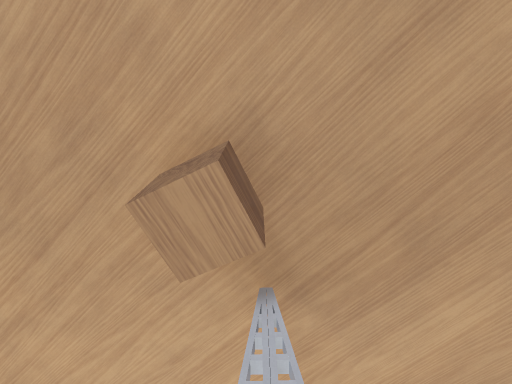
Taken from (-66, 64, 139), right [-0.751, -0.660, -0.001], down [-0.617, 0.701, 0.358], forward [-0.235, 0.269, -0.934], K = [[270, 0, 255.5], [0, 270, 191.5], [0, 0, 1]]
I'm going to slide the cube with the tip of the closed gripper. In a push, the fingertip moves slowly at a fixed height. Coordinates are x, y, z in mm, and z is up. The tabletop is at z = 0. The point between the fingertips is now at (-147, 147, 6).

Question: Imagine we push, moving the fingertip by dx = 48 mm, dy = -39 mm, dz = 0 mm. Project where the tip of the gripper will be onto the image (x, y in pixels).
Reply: (248, 198)

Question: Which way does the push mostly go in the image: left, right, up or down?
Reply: up

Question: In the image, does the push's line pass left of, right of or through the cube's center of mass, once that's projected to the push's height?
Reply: Right of it

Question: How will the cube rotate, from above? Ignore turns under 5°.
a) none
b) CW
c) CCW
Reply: c

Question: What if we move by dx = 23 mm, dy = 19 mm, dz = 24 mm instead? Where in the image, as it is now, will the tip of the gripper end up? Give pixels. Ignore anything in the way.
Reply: (212, 320)

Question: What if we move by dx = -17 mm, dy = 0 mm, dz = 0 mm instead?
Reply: (286, 305)
